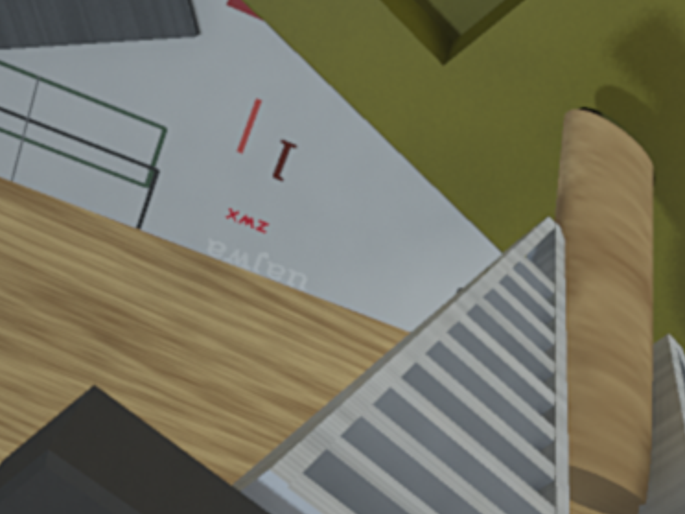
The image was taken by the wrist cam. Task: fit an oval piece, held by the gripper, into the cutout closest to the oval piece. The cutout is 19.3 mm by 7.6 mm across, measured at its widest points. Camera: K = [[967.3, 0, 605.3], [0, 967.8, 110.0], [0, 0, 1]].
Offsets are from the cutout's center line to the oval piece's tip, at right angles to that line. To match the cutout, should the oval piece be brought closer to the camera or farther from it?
Farther
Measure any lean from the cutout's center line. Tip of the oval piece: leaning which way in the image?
Right
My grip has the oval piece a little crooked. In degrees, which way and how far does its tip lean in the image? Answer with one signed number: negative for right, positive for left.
-2°
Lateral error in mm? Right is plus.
-1 mm
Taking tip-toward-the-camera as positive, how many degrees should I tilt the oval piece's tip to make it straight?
-21 degrees
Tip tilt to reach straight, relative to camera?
21° away from the camera.
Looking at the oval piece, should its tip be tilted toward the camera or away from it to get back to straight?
away
